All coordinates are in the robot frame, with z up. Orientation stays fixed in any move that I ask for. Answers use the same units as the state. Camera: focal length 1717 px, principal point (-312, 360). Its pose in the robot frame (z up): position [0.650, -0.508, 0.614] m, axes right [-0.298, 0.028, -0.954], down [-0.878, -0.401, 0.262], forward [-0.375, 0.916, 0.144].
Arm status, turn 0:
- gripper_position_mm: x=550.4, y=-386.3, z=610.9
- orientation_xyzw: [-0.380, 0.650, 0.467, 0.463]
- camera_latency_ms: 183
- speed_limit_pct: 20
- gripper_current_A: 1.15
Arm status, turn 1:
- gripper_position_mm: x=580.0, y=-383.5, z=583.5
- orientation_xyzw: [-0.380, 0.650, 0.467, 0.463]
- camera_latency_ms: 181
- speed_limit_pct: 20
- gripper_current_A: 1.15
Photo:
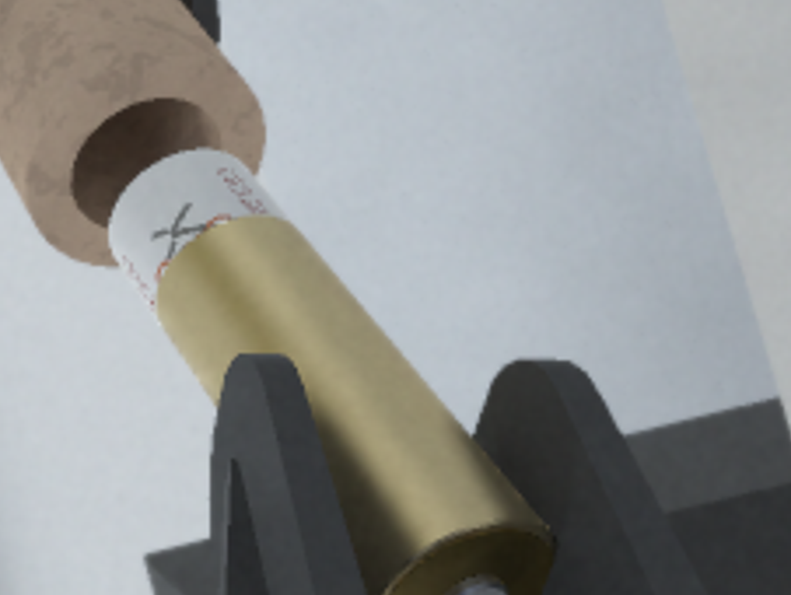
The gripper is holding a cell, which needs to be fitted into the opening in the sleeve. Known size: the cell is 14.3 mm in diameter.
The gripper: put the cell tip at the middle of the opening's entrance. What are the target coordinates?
x=582.3, y=-375.0, z=584.4
